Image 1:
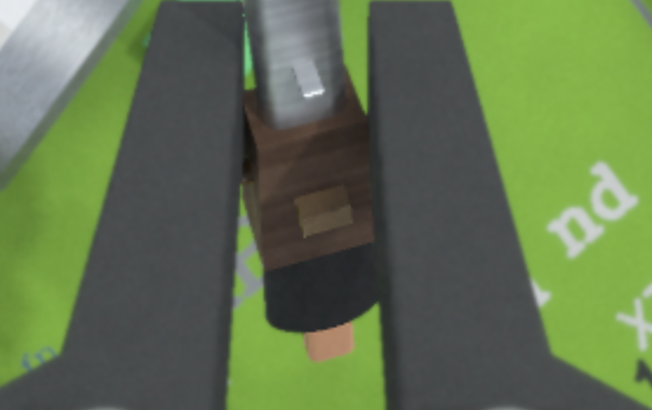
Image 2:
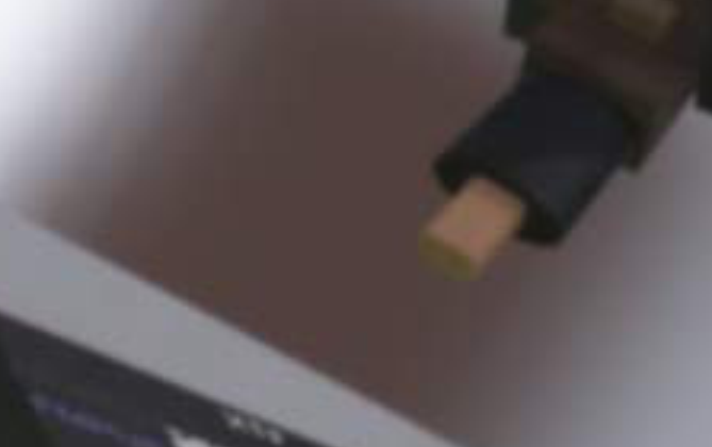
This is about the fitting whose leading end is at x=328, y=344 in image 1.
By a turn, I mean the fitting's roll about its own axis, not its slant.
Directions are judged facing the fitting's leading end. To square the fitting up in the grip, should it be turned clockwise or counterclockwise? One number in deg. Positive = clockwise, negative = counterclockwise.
-15
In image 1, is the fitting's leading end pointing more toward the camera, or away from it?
Away
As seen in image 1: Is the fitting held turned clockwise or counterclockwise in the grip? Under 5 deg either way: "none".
Counterclockwise
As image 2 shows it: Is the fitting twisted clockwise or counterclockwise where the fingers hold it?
Clockwise
